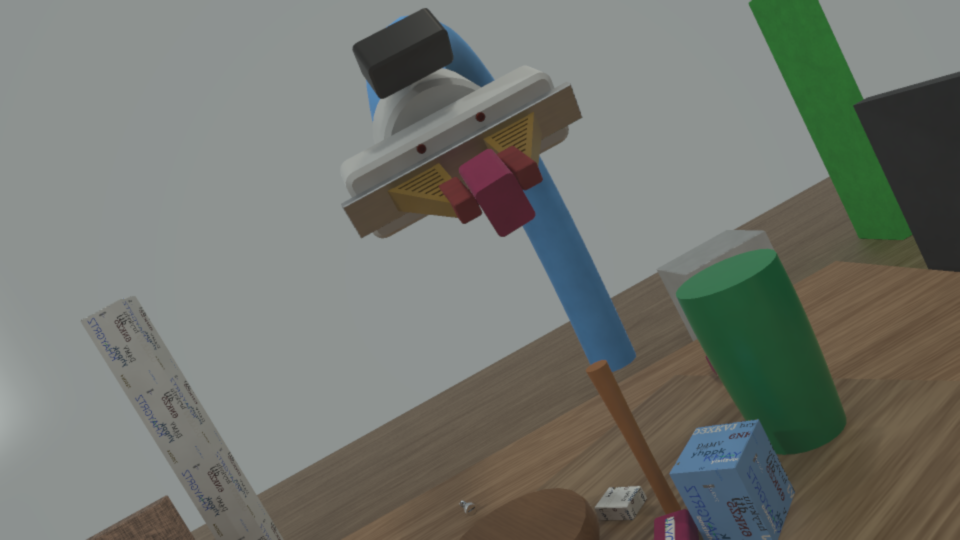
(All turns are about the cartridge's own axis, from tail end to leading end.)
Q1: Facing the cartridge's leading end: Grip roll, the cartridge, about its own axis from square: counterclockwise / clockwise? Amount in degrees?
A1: Counterclockwise, 6 degrees
